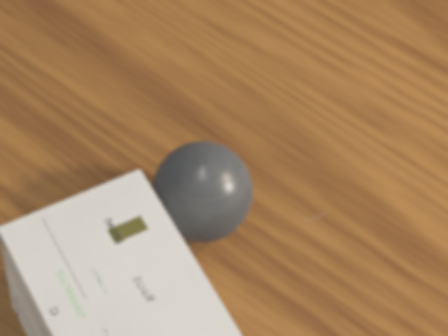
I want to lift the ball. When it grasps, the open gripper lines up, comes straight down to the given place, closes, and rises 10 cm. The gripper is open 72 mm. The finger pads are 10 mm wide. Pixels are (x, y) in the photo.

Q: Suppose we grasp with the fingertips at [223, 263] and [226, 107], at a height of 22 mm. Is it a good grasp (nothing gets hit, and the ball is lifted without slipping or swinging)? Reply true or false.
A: true
